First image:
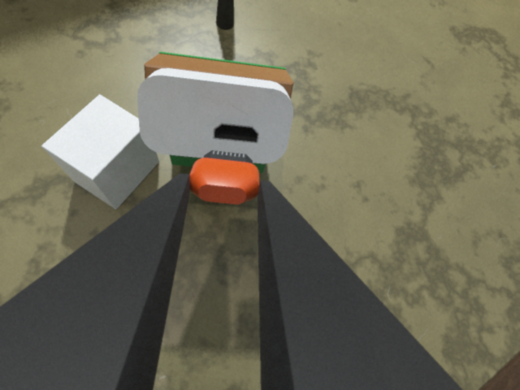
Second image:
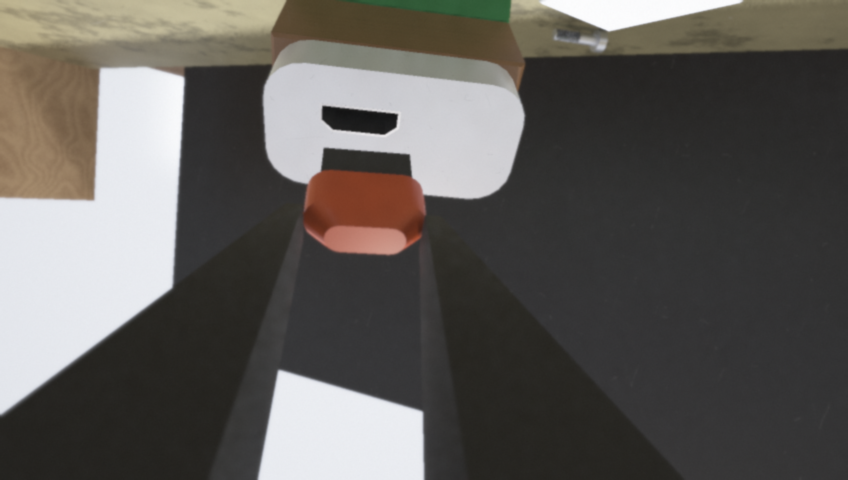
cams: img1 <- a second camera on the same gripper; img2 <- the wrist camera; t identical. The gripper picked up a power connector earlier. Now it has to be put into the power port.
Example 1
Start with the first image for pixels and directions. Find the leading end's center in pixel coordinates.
(228, 159)
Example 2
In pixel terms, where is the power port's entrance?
(236, 133)
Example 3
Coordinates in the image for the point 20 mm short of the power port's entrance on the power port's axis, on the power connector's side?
(235, 148)
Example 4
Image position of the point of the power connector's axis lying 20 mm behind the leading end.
(224, 180)
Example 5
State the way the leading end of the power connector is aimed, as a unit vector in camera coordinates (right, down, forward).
[-0.01, -0.52, 0.85]
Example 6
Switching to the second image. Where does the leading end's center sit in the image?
(366, 162)
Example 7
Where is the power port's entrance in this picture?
(359, 121)
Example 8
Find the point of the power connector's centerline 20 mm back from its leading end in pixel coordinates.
(365, 209)
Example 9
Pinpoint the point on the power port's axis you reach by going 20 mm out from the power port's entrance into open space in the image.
(355, 157)
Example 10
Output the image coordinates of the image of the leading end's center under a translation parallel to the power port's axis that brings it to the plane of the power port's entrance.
(370, 113)
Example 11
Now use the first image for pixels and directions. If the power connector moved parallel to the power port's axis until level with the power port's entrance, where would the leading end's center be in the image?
(230, 137)
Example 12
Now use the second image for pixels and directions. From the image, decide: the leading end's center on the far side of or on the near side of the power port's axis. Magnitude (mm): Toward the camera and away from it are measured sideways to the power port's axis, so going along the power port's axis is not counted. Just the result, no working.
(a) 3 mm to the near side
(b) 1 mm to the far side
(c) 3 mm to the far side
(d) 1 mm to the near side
a
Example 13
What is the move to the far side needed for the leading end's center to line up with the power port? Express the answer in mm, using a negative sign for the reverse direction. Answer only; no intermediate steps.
3
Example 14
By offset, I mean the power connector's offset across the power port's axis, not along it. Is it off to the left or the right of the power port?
right
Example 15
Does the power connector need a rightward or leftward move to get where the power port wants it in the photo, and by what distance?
Leftward, 3 mm
